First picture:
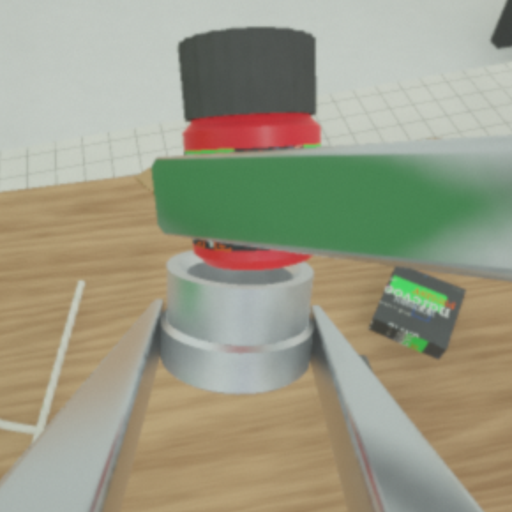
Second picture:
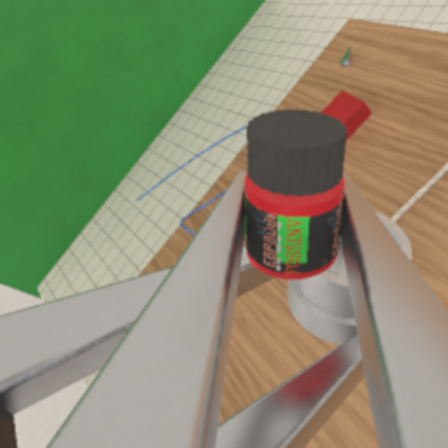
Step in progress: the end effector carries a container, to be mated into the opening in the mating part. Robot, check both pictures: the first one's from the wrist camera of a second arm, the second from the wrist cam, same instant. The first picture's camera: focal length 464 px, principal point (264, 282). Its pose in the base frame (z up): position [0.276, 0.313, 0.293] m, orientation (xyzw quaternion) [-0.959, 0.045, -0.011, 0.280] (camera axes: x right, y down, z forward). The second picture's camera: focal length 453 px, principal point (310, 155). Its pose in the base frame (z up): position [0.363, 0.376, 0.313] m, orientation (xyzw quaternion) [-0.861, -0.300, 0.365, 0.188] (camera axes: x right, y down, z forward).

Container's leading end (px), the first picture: (258, 256)
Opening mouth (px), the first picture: (240, 265)
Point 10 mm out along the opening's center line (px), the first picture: (243, 226)
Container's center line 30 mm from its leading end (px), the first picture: (249, 89)
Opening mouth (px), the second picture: (353, 242)
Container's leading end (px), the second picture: (291, 253)
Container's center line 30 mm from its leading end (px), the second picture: (296, 154)
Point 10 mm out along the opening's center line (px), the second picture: (358, 217)
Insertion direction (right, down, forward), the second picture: [-0.09, 0.84, 0.54]
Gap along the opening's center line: 9.2 mm
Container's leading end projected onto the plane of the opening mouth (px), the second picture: (289, 277)
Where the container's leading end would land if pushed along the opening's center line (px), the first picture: (255, 300)
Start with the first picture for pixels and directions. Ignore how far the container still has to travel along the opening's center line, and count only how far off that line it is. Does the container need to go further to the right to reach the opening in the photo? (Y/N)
N
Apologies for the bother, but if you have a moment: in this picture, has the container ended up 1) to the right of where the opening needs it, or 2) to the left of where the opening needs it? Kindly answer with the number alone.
1
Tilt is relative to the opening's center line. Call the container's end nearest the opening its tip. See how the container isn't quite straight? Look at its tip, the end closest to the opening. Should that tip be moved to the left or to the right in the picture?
Left
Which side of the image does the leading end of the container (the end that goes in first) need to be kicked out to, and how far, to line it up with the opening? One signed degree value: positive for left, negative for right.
7°
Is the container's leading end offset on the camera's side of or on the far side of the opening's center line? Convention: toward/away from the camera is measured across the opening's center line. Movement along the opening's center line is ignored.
Camera's side
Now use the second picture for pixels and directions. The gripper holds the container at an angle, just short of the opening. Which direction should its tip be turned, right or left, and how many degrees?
Left, 3 degrees
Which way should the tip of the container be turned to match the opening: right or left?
Left
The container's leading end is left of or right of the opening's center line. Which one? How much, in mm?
Left, 17.3 mm
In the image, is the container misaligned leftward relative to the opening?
Yes
